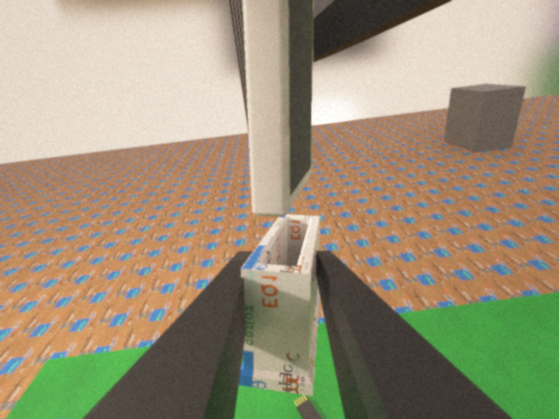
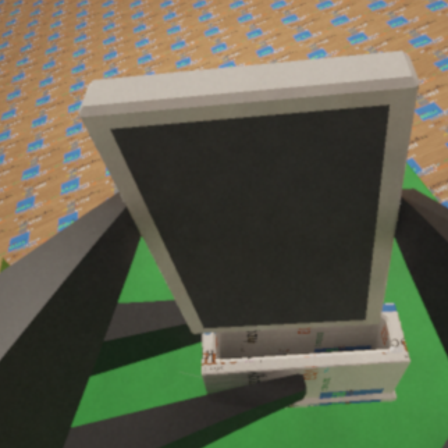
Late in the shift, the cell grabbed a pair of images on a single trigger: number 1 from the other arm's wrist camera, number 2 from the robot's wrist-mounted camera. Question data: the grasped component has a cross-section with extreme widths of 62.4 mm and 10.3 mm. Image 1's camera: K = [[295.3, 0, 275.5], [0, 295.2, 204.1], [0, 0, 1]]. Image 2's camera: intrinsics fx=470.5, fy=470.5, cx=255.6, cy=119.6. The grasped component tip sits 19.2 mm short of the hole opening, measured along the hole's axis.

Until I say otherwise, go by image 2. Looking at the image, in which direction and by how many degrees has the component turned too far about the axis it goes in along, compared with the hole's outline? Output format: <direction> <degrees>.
clockwise 2.7
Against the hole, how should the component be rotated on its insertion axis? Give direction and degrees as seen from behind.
Anticlockwise 2.7°
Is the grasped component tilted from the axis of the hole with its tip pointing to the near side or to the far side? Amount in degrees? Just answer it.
Far side, 1.0°
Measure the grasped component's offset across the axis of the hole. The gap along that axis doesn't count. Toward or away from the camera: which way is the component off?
Toward the camera
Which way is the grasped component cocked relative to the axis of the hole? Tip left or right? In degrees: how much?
Right, 5.5°
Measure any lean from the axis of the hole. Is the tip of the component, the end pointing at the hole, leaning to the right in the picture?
Yes
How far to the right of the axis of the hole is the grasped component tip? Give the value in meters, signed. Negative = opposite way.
-0.0072
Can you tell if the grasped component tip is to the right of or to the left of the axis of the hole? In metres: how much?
Left, 0.0072 m
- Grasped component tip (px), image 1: [289, 191]
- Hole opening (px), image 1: [291, 234]
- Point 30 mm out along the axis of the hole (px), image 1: [291, 162]
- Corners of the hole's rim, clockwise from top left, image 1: [288, 216], [310, 217], [296, 265], [259, 262]
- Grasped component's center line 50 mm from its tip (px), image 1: [287, 46]
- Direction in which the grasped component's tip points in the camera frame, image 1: [0.02, 0.96, 0.28]
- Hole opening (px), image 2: [302, 336]
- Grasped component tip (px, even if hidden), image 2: [284, 315]
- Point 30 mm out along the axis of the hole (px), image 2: [307, 299]
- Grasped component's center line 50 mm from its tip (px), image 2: [270, 234]
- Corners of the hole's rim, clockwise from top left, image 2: [215, 325], [385, 315], [393, 348], [215, 359]
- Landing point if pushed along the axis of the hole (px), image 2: [282, 337]
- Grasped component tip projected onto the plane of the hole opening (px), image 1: [288, 240]
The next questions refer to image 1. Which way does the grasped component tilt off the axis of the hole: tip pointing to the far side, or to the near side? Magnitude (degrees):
Far side, 5.5°
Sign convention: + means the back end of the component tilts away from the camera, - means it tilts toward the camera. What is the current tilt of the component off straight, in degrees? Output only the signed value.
-5.5
